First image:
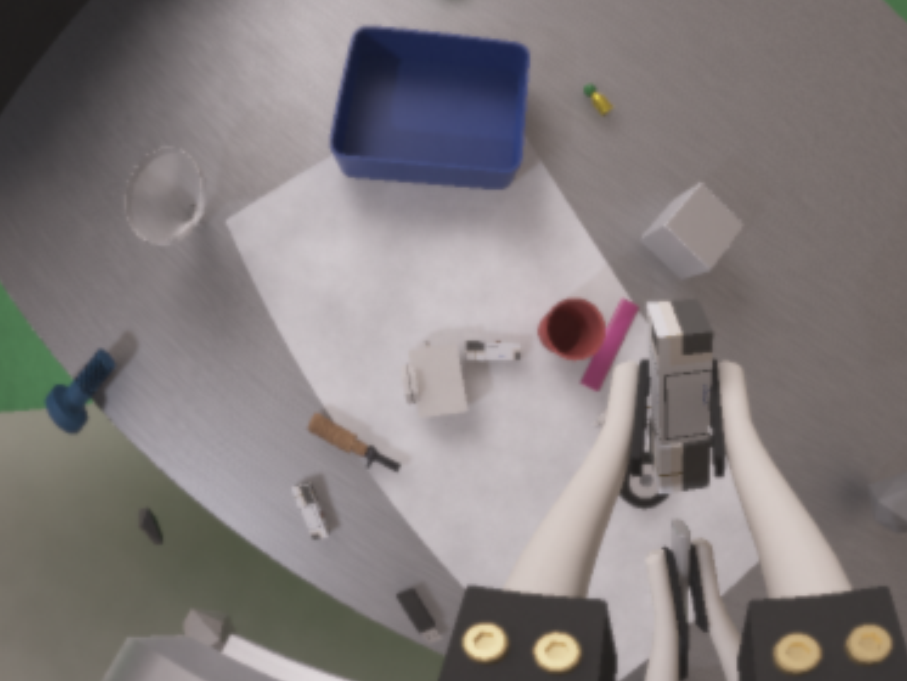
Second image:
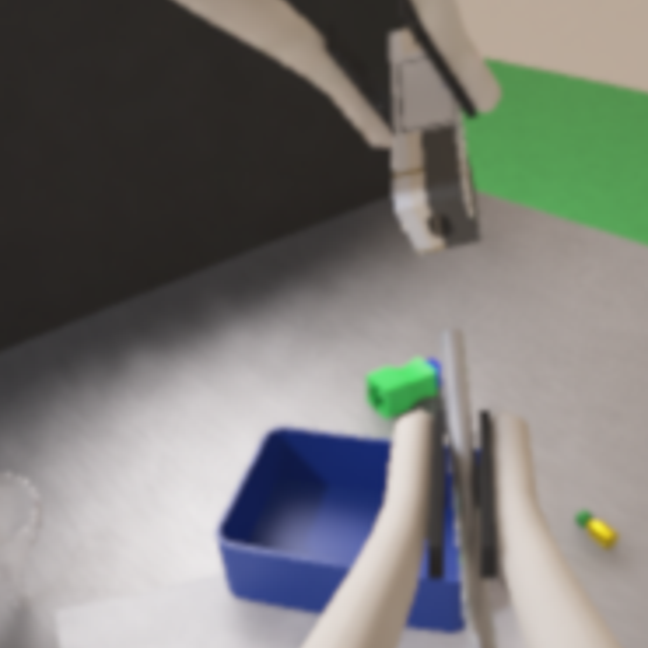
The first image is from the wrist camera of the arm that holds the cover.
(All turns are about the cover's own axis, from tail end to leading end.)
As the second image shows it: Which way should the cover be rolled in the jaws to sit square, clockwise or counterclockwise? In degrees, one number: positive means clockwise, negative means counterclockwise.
-11.5
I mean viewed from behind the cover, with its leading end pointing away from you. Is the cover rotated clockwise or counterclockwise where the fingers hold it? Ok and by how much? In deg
Counterclockwise, 11.5°
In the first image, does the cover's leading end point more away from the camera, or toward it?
Away
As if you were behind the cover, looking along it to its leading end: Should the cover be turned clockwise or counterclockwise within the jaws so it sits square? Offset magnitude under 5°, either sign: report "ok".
Clockwise
